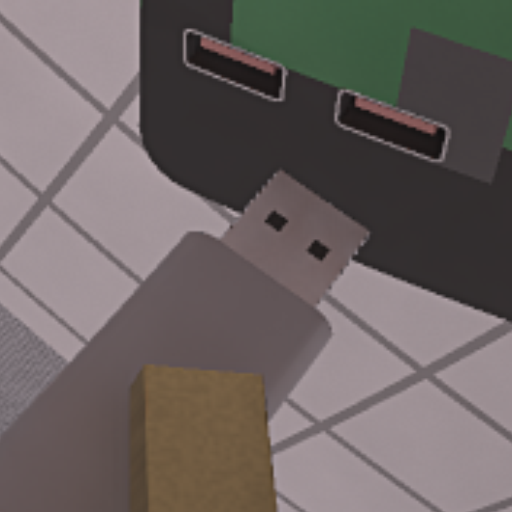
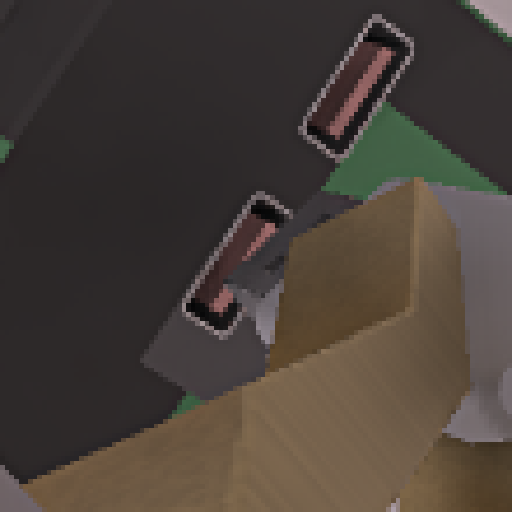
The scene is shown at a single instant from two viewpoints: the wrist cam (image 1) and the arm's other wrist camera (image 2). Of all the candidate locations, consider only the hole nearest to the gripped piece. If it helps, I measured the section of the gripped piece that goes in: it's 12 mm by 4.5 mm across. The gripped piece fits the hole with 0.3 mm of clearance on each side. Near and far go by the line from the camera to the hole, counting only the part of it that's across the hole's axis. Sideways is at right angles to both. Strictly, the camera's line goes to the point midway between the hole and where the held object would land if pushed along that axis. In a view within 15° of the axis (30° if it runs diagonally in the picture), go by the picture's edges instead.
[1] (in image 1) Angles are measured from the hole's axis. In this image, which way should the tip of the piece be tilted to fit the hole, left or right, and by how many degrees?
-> Left, 3 degrees
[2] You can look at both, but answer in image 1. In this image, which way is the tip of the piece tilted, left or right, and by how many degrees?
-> Right, 3 degrees
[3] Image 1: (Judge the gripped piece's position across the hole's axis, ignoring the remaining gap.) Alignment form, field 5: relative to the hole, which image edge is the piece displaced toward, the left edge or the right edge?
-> Left edge
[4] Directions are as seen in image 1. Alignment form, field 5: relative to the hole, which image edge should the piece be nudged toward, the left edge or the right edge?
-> Right edge
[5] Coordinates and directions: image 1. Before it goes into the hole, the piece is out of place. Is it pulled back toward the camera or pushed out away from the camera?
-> Pushed out
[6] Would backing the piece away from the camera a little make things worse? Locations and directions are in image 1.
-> Yes
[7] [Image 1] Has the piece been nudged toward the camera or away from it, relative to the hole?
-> Away from it
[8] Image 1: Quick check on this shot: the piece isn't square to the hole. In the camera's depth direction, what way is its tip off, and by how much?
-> Toward the camera, 6°
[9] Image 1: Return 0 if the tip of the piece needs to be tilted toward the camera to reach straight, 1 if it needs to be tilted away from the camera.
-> 1
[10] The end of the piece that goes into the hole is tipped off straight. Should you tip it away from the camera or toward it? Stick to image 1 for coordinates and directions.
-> away
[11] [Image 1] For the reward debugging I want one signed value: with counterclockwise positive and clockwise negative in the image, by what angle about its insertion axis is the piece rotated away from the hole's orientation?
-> -16°
